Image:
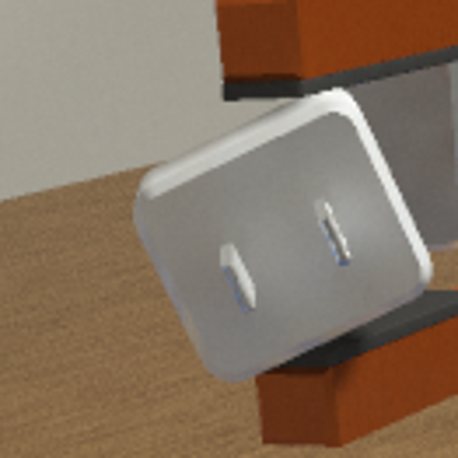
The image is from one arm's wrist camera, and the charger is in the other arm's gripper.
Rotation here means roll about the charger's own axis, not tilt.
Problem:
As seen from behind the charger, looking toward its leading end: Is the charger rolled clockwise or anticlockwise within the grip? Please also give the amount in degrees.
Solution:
Clockwise, 20°
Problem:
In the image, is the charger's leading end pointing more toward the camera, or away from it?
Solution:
Toward
